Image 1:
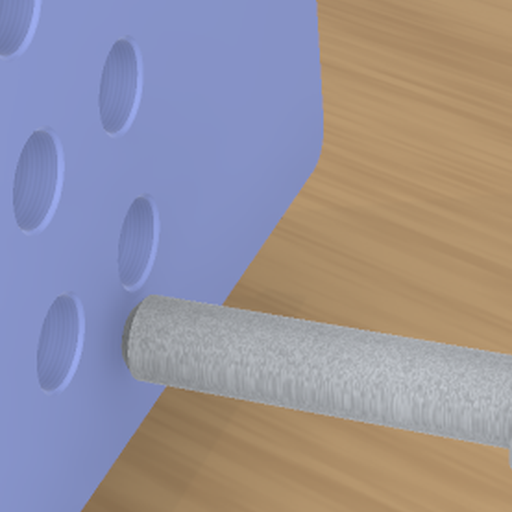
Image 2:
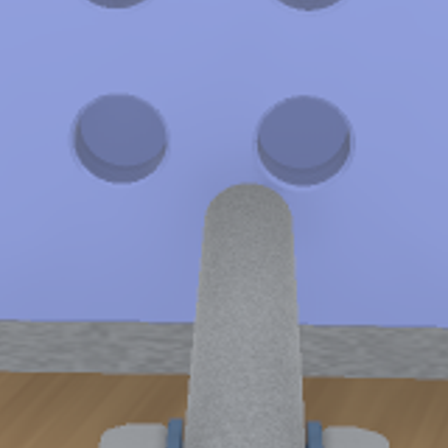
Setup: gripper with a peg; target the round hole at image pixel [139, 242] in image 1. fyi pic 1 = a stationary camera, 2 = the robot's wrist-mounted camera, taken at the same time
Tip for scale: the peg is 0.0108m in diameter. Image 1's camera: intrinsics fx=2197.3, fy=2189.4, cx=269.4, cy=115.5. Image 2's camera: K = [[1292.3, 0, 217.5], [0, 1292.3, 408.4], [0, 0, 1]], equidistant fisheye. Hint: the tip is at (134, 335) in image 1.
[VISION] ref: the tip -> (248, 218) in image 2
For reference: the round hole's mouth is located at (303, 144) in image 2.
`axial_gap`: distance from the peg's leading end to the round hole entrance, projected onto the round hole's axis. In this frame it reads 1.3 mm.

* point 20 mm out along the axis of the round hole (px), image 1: (289, 266)
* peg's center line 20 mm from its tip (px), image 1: (285, 362)
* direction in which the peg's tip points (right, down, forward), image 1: [-0.93, -0.13, 0.34]
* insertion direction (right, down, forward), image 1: [-0.93, -0.13, 0.34]
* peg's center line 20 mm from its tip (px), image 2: (247, 291)
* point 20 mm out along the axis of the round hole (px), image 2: (310, 208)
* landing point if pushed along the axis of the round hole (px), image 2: (248, 214)
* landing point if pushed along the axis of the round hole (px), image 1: (124, 333)
